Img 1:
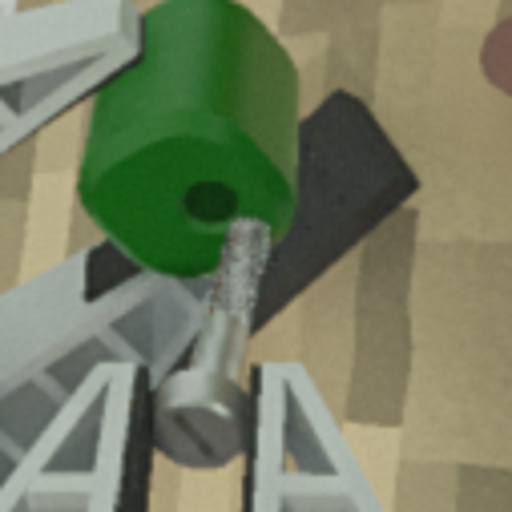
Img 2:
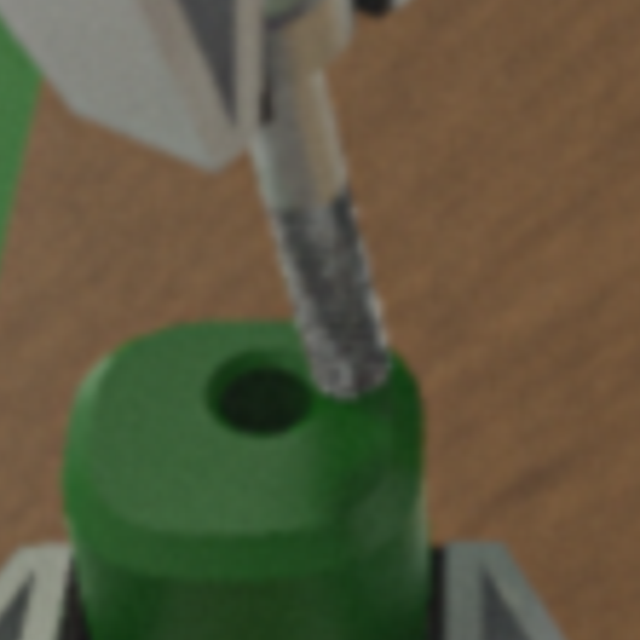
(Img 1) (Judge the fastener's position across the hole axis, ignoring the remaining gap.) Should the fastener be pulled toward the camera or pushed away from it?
pulled
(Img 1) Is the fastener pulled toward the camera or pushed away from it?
pushed
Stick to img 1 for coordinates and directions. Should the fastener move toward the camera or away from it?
toward
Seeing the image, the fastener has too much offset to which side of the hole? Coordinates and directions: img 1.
The right
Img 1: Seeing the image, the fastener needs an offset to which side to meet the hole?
The left
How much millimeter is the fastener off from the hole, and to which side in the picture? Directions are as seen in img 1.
4 mm to the right
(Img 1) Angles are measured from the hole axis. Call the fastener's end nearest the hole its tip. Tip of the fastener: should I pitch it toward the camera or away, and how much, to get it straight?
Toward, 3°
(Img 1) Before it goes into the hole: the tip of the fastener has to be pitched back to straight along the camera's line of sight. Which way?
Toward the lens
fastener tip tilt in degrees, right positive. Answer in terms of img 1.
7
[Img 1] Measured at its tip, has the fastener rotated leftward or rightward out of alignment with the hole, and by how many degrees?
Rightward, 7°
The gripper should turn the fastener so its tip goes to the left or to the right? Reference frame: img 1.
So the tip goes to the left.
